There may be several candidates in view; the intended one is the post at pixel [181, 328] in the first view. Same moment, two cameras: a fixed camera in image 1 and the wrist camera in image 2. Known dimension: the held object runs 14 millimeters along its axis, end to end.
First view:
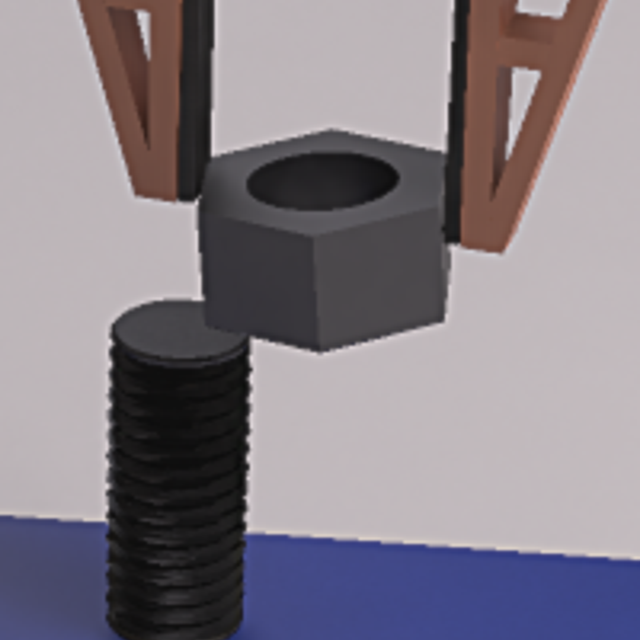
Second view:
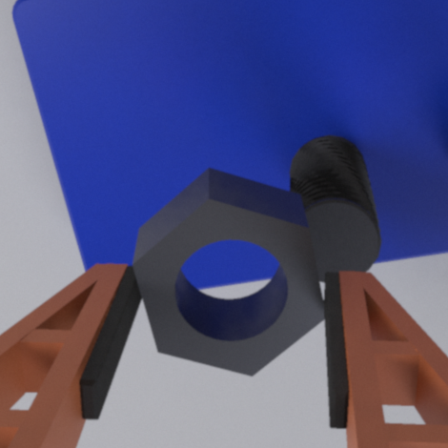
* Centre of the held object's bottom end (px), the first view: x=329, y=297
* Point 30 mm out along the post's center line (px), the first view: x=187, y=76
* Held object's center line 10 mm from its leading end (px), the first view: x=324, y=212
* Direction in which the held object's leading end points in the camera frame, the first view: [0.02, 0.90, 0.43]
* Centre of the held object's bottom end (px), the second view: x=229, y=252
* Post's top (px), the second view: x=334, y=243
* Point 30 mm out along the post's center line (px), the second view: x=341, y=332
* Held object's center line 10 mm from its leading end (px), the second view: x=231, y=280
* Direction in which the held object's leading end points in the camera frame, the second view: [-0.06, -0.39, 0.92]
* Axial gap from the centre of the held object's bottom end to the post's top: 7 mm
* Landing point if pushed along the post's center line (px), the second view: x=232, y=235
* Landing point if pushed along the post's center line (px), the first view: x=327, y=355

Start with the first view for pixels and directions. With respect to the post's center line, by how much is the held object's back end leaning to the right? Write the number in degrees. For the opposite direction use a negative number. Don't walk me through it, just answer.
-5

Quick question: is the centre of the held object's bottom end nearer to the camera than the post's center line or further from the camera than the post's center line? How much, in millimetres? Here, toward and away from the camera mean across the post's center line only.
6 mm nearer

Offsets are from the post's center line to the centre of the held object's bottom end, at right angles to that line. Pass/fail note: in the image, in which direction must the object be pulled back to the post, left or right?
Left

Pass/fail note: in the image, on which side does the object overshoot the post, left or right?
Right

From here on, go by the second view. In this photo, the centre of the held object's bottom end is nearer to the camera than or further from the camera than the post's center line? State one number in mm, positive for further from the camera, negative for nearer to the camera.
-1
